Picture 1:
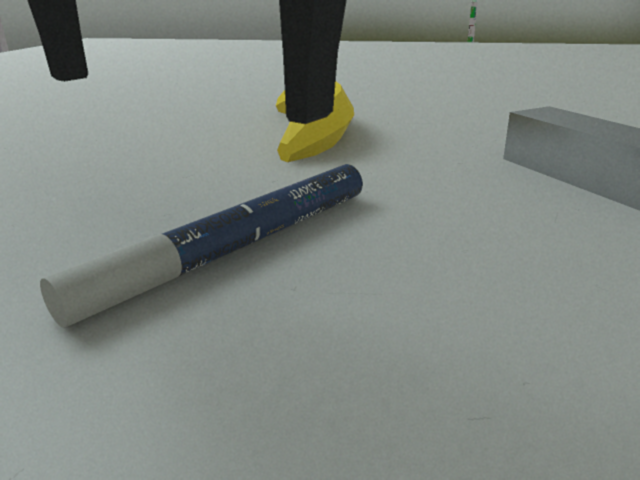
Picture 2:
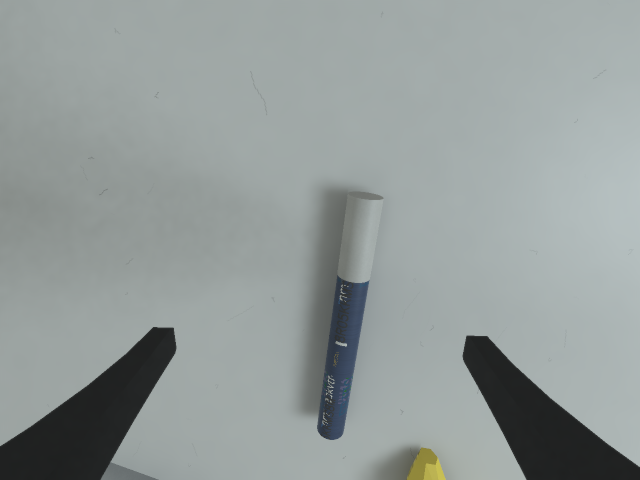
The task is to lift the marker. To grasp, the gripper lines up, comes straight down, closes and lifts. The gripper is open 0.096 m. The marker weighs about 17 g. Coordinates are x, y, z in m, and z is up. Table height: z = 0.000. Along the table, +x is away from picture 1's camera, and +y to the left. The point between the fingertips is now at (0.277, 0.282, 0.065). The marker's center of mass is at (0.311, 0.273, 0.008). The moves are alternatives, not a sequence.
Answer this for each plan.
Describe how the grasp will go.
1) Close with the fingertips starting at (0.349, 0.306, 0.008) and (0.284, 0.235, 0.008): It's held firmly, and lifts cleanly.
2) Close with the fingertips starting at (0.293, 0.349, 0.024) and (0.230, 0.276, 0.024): The fingers miss it, and close on air.
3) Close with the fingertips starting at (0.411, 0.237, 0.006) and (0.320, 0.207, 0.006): It slips out as the fingers close.
